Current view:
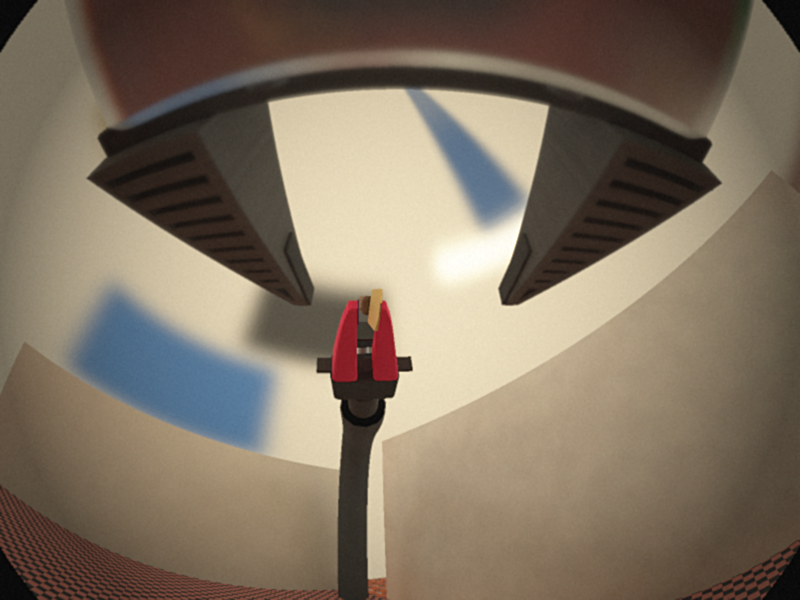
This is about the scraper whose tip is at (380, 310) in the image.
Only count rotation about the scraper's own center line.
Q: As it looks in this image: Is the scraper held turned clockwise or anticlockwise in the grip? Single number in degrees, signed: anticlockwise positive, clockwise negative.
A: -6.9
